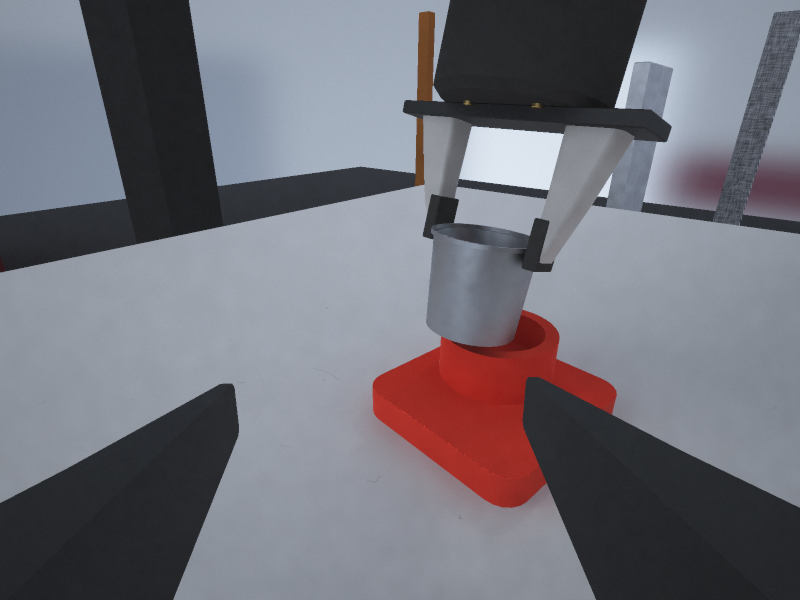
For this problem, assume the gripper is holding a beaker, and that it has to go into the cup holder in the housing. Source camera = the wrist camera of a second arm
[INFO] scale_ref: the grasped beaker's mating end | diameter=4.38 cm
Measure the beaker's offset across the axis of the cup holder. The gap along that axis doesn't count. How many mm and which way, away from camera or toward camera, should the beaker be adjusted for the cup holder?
13 mm away from the camera.

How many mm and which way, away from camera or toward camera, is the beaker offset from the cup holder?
13 mm toward the camera.

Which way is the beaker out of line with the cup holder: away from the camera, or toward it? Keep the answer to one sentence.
It is out of line toward the camera.

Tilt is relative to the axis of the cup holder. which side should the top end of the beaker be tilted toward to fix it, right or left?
left

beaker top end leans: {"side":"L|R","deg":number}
{"side":"R","deg":5}

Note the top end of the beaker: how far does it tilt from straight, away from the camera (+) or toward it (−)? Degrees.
5°

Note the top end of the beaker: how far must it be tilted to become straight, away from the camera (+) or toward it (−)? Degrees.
-5°

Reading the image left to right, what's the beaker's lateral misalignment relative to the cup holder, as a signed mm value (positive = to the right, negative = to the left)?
-15 mm

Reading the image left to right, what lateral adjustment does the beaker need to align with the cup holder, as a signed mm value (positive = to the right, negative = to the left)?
+15 mm
